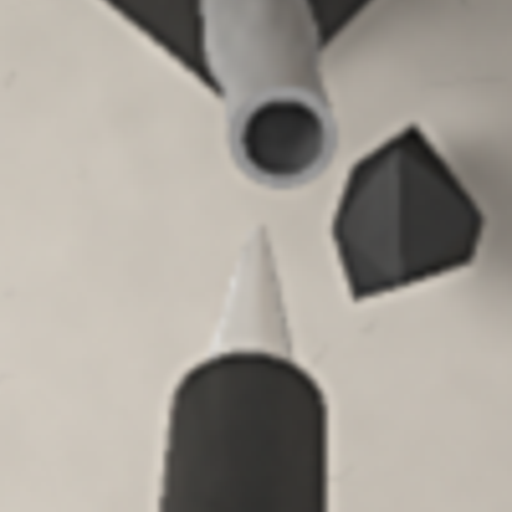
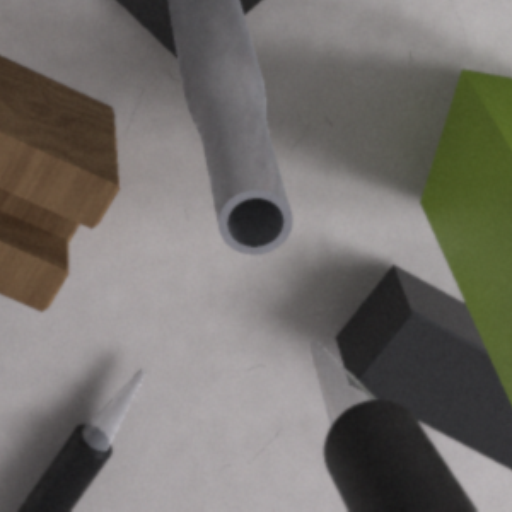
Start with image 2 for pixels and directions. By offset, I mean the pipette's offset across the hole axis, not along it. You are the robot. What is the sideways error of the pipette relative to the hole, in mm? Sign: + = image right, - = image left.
+3.8 mm

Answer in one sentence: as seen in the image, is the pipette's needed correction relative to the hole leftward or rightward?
Its needed correction is leftward.

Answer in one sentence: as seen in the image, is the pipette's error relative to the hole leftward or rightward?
Its error is rightward.

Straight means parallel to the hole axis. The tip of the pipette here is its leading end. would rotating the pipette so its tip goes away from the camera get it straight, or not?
no

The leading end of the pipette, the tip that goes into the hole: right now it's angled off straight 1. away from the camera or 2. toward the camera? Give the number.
1

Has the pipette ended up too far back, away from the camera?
Yes

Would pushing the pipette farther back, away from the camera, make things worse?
Yes

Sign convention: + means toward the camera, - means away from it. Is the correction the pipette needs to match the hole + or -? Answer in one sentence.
The correction is +.

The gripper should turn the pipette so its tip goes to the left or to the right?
So the tip goes to the right.
